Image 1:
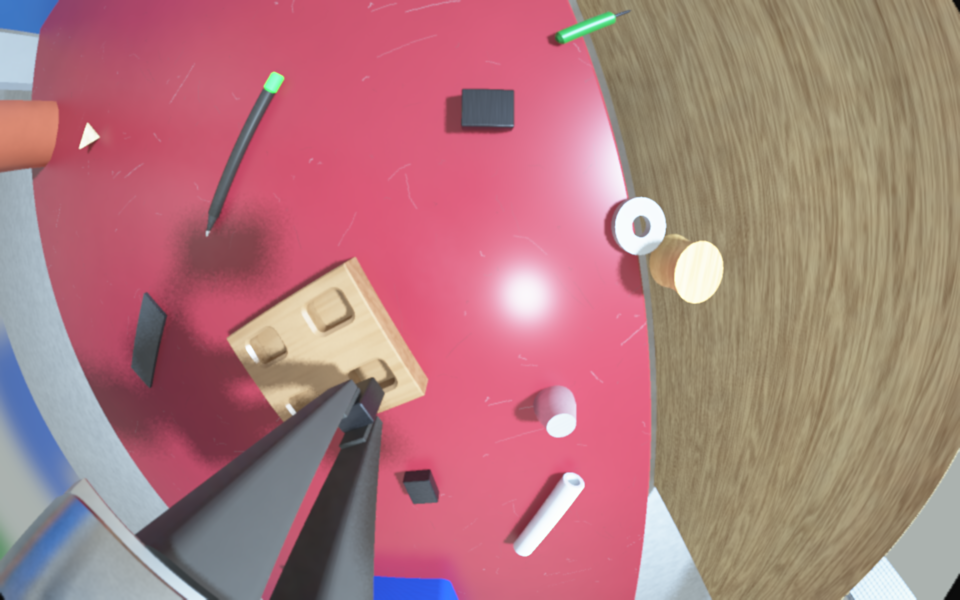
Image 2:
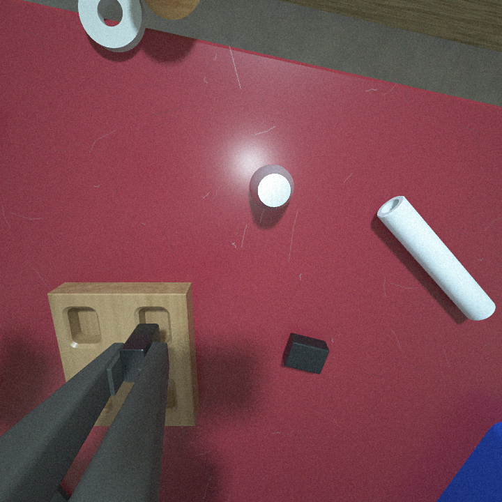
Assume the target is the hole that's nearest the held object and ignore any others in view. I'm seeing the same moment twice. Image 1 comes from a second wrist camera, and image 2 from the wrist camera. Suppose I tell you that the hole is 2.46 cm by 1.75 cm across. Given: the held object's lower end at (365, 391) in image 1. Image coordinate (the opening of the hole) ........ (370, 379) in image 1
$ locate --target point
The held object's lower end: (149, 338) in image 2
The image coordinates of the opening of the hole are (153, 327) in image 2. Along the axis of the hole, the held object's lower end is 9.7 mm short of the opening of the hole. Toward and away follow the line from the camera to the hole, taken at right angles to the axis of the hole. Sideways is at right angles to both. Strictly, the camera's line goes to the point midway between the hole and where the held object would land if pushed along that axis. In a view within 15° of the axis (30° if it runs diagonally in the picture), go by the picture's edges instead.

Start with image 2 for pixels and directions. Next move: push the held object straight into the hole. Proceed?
Yes. It's lined up and straight, so slide it straight in.
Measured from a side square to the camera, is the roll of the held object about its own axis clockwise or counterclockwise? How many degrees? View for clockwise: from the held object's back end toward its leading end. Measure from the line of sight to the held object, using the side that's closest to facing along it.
Counterclockwise, 30.9 degrees
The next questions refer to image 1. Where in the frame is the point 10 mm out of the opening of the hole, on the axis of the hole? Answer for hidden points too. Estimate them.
(365, 389)
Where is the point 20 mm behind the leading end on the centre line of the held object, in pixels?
(354, 413)
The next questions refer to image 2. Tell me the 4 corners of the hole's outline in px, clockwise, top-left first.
(136, 309), (166, 309), (169, 345), (140, 345)
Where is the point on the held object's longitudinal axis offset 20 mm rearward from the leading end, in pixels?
(137, 360)
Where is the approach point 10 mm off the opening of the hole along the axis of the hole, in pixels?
(147, 337)
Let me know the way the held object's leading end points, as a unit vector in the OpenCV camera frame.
[0.00, -0.29, 0.96]
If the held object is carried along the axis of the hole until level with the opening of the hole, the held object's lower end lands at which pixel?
(155, 329)
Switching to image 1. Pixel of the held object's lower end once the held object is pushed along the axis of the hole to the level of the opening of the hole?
(370, 381)
